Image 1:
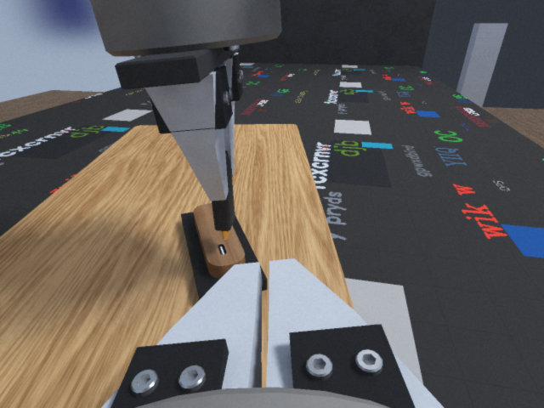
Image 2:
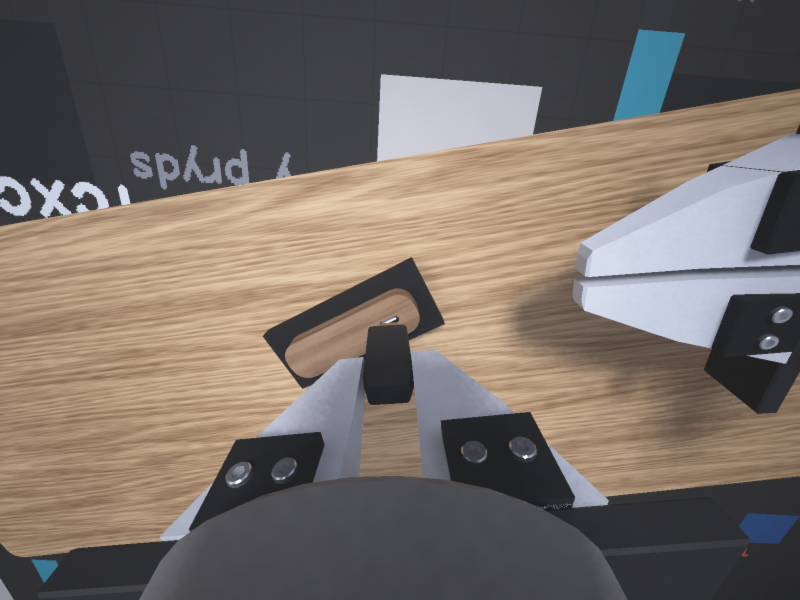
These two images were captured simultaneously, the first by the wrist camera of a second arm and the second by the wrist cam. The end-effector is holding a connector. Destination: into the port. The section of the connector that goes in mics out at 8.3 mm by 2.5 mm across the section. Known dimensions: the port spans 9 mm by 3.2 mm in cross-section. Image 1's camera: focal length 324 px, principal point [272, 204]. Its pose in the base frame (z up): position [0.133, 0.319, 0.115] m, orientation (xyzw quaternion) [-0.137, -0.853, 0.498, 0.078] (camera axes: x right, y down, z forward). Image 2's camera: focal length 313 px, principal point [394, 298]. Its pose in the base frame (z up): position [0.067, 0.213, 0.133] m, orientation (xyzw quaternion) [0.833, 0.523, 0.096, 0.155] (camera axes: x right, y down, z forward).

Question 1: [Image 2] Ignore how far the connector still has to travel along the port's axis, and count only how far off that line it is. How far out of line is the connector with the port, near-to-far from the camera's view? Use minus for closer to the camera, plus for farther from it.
-2.8 mm
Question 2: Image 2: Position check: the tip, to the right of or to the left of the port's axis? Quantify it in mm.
left, 0.4 mm
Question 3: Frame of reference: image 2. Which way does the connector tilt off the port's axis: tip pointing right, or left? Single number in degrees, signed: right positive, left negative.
-2
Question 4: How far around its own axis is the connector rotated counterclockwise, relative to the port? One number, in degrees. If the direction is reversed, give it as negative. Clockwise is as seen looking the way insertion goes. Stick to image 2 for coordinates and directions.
-24
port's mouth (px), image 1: [222, 249]
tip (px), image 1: [226, 234]
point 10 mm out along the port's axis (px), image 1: [220, 232]
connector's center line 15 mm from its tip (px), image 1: [223, 208]
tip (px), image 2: [387, 325]
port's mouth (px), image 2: [388, 322]
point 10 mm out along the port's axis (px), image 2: [388, 333]
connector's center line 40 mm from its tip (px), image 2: [388, 390]
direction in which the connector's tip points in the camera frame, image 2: [-0.03, -0.36, 0.93]
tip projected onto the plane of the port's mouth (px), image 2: [388, 316]
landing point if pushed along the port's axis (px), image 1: [227, 249]
